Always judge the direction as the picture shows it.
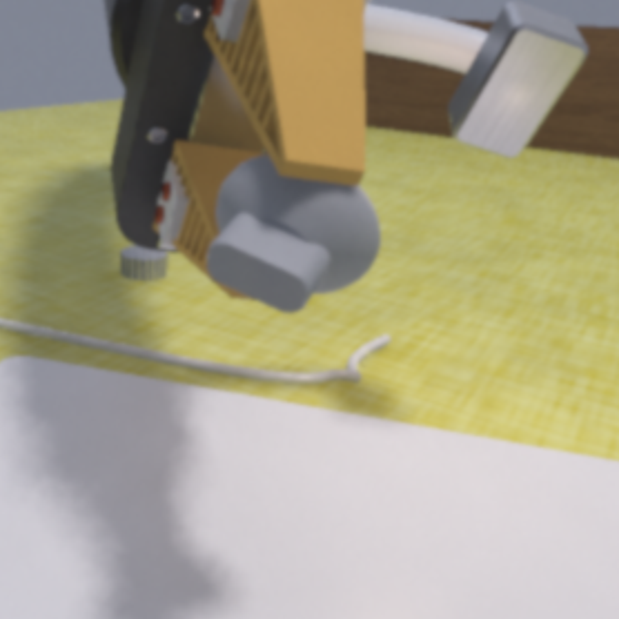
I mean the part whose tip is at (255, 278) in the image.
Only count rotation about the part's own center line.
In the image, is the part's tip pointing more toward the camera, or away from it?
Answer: Toward
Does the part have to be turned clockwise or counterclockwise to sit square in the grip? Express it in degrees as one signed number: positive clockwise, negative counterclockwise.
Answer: 4
